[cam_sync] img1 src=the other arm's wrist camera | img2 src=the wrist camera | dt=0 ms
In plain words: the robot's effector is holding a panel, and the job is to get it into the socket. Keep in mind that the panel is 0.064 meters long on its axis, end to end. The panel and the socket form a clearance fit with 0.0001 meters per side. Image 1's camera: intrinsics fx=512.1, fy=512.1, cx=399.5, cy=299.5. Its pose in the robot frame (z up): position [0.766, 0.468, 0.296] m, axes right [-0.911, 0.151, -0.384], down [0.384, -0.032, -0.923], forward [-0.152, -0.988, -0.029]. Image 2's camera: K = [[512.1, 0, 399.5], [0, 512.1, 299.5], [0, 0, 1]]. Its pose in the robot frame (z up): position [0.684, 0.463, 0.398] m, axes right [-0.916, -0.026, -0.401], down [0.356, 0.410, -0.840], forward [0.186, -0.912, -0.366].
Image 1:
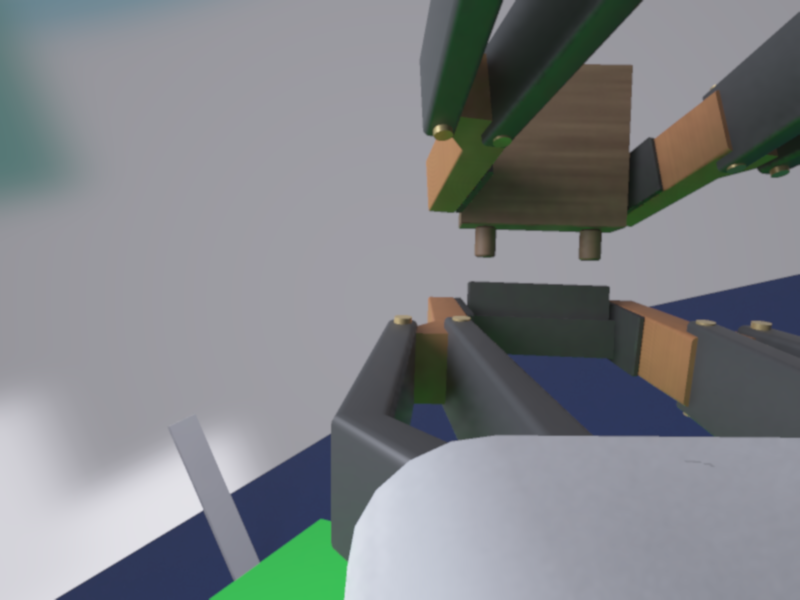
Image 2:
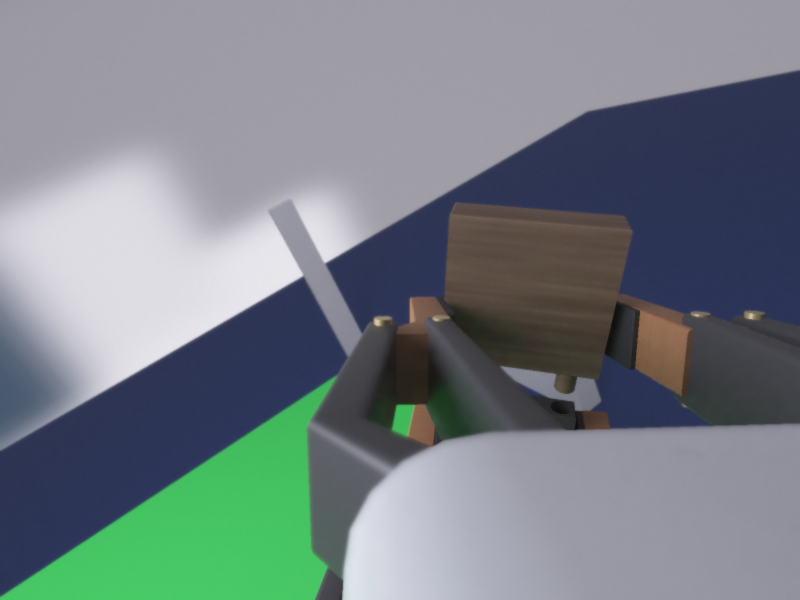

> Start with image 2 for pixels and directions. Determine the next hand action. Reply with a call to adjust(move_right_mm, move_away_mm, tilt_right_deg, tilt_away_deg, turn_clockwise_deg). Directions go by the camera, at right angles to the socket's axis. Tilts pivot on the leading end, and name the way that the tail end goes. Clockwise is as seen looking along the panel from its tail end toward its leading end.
adjust(0.1, 0.0, 0, 0, 0)
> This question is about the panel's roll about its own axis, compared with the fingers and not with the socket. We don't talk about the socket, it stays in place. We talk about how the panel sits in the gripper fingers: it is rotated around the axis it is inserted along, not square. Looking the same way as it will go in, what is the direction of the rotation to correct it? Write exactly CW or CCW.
CCW
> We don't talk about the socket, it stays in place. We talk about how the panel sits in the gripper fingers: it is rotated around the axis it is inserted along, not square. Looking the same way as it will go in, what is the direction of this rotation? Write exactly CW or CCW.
CW
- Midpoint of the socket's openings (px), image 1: (536, 283)
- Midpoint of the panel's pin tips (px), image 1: (536, 258)
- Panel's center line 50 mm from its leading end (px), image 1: (542, 112)
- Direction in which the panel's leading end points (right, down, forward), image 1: [-0.04, 1.00, 0.01]
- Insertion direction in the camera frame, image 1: [-0.04, 1.00, 0.01]
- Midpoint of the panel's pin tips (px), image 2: (514, 381)
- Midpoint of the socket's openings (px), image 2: (511, 400)
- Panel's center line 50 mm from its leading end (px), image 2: (532, 255)
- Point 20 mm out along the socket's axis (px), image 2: (518, 355)
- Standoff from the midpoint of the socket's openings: 8.5 mm
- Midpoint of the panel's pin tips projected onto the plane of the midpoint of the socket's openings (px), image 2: (511, 400)
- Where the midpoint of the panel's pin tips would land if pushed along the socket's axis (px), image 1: (535, 283)
